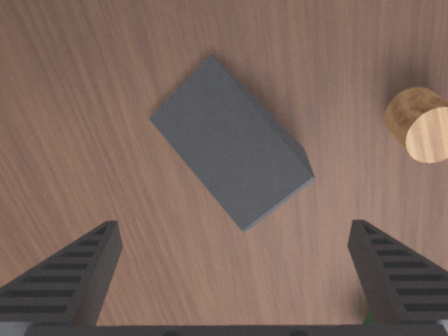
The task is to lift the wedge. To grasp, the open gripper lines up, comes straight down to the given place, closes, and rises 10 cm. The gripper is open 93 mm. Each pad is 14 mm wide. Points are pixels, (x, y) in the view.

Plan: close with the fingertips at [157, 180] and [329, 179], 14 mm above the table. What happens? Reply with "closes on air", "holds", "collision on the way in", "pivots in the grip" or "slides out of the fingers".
slides out of the fingers
